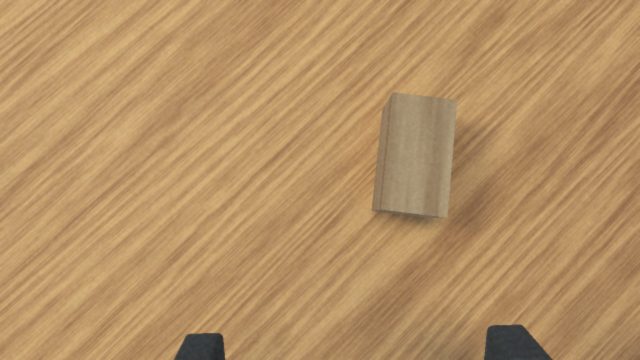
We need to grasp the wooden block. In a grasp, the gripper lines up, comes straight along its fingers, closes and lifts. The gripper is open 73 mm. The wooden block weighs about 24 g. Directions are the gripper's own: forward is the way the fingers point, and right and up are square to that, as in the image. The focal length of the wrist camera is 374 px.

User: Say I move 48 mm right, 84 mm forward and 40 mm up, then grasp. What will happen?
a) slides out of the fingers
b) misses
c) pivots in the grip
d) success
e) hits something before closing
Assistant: d

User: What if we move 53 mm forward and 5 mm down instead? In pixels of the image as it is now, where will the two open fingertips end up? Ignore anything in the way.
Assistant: (255, 279) and (427, 275)

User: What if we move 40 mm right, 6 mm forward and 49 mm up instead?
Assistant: (365, 180) and (637, 173)

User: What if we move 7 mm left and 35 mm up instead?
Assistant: (186, 243) and (467, 236)
